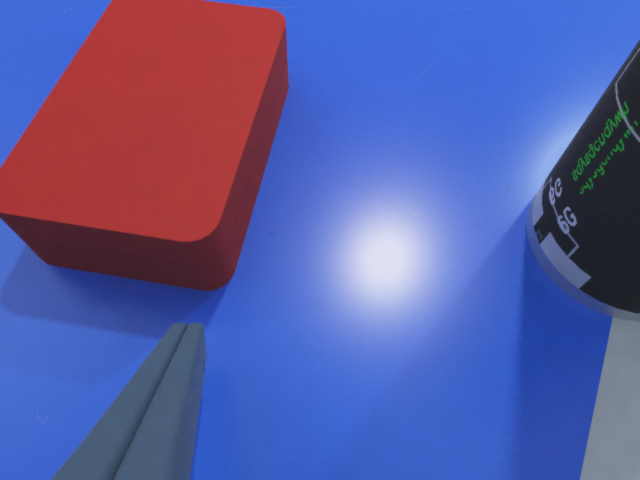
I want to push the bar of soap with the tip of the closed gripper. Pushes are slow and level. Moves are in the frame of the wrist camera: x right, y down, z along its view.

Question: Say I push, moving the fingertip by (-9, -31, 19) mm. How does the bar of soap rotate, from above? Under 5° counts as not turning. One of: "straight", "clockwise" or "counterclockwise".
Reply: straight
